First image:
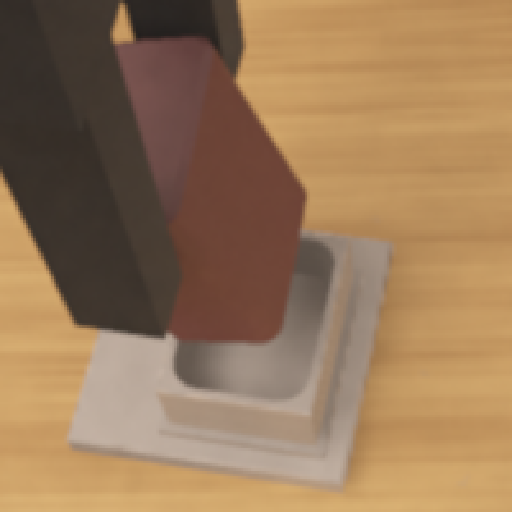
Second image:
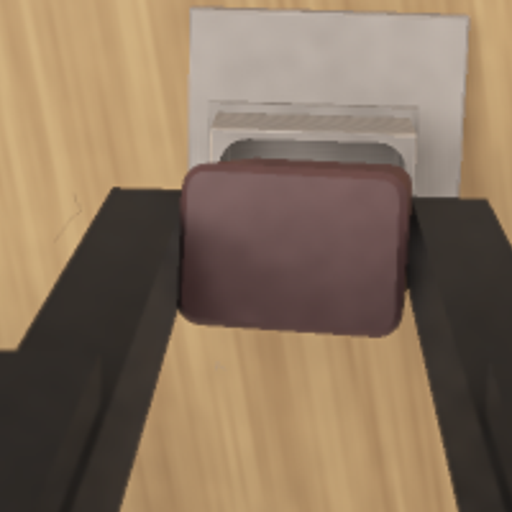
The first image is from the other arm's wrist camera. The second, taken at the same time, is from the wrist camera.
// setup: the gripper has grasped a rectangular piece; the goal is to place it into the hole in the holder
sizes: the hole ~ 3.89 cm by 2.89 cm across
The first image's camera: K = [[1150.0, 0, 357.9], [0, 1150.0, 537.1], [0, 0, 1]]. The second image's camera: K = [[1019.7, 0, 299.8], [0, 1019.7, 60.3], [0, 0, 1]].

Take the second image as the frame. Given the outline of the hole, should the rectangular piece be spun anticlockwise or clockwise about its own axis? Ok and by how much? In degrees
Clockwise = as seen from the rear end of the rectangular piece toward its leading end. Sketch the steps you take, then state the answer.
Across its leading end, its midline runs from [319, 281] to [324, 167]
Matched to the hole, that would run from [319, 281] to [324, 167]
So it's rolled about 0°
So: 0°
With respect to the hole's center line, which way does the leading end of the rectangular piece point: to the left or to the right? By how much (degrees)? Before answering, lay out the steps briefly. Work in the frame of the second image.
Leading end at [321, 224]
30 mm back along its center line: [302, 239]
If it were straight, that would be at [323, 285]
The difference has a component of 20.0 px to the left
At about 6.04 px/mm, that's 20.0 / 6.04 = 3.3 mm
Its rear end leans asin(3.3 / 30) = 6° that way, so its leading end points to the right
So: right, 6°
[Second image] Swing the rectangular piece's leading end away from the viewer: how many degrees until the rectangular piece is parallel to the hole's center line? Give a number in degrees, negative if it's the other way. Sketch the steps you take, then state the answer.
Leading end at [321, 224]
30 mm back along its center line: [302, 239]
If it were straight, that would be at [323, 285]
The difference has a component of 43.7 px toward the viewer
At about 5.73 px/mm, that's 43.7 / 5.73 = 7.6 mm
Its rear end leans asin(7.6 / 30) = 15° that way, so its leading end points away from the viewer
So: -15
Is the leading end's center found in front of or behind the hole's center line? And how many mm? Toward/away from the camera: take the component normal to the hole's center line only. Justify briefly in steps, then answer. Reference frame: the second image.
The second image: leading end at [321, 224], hole at [311, 207]
The first image: leading end at [240, 264], hole at [254, 312]
Let g be the gap along the axis, d the offset away from the second image's camera, and s the offset to the right in the second image
s ≈ 2.0 mm
In the second image it looks 3.2 mm out along the axis: 0.32 g + 0.95 d - 0.01 s = 3.2
In the first image it looks 9.6 mm out along the axis: 0.52 g - 0.3 d + 0.8 s = 9.6
Solving: g = 14.5 mm, d = -1.5 mm
So: in front, 1.5 mm
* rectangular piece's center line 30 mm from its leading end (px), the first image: [172, 183]
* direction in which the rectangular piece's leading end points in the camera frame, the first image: [0.30, 0.25, 0.92]
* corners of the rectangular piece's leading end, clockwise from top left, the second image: [243, 163], [406, 171], [402, 286], [237, 276]
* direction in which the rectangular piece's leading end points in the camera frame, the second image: [0.12, 0.08, 0.99]
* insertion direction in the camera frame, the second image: [0.01, -0.18, 0.98]
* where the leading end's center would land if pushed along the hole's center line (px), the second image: [320, 200]
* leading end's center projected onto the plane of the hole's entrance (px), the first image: [249, 303]
